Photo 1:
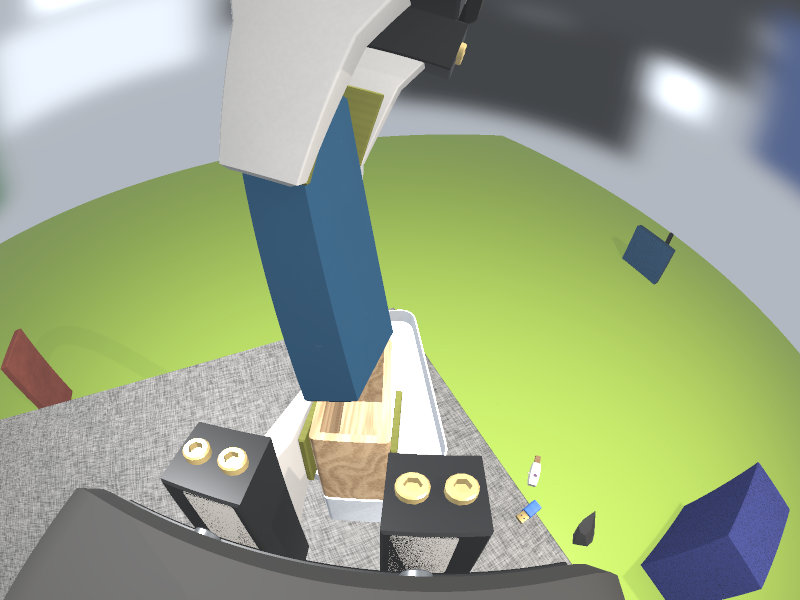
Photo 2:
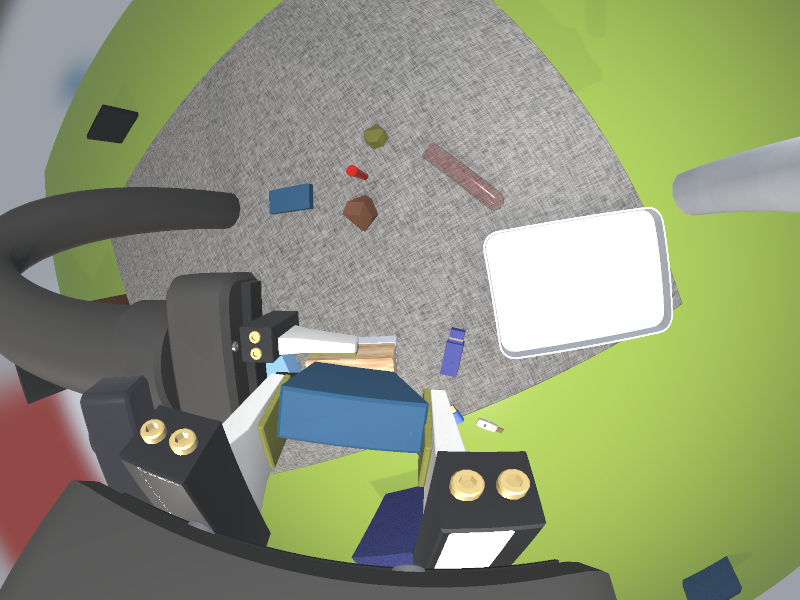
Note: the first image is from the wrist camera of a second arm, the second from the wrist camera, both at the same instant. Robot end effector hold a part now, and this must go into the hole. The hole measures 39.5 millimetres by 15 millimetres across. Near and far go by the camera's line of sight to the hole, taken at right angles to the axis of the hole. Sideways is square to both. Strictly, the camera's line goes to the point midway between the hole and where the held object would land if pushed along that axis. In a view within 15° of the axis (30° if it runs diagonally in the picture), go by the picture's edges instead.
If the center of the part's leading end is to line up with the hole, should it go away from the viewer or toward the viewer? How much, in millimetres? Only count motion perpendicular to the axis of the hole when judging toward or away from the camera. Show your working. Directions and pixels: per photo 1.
Photo 1: tip at [355, 364], hole at [356, 381]
Photo 2: tip at [352, 380], hole at [349, 378]
Let g be the gap along the axis, d the offset away from photo 1's camera, and s the offset to the right in photo 1
s ≈ 0.0 mm
In photo 1 it looks 4.8 mm out along the axis: 0.75 g + 0.66 d = 4.8
In photo 2 it looks 0.4 mm out along the axis: 0.4 g - 0.55 d + 0.74 s = 0.4
Solving: g = 4.3 mm, d = 2.4 mm
Final answer: Toward, 2.4 mm
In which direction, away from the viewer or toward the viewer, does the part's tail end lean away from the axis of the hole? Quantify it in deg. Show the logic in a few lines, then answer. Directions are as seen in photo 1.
If it were straight, the part would be seen about 51° from end-on
It's seen about 64° from end-on
Its tail end leans 64 - 51 = 13° away from the viewer, so its tip points toward the viewer
Final answer: Away, 13°
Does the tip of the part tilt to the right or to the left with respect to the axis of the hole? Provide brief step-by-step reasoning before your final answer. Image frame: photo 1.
Tip at [355, 364]
50 mm back along its center line: [314, 185]
If it were straight, that would be at [352, 181]
The difference has a component of 40.9 px to the left
At about 4.21 px/mm, that's 40.9 / 4.21 = 9.7 mm
Its tail end leans asin(9.7 / 50) = 11° that way, so its tip points to the right
Final answer: Right
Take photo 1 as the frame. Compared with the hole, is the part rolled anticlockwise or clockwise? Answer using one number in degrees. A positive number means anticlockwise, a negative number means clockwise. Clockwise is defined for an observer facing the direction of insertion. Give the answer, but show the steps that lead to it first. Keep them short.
Across its tip, its midline runs from [336, 365] to [376, 363]
Matched to the hole, that would run from [335, 367] to [376, 361]
So it's rolled about 11° clockwise
Final answer: -11
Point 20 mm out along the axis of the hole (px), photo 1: [354, 321]
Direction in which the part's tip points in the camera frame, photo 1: [0.18, 0.94, 0.29]
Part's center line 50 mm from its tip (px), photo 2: [352, 401]
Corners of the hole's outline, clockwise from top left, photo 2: [310, 364], [388, 362], [390, 391], [314, 392]
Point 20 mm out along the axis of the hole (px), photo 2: [342, 394]
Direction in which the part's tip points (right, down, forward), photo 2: [-0.14, 0.10, 0.99]
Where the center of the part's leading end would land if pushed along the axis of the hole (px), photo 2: [354, 377]
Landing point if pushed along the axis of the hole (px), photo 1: [356, 376]
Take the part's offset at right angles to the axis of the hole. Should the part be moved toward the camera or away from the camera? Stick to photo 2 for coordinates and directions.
away from the camera
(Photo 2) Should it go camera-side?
No.
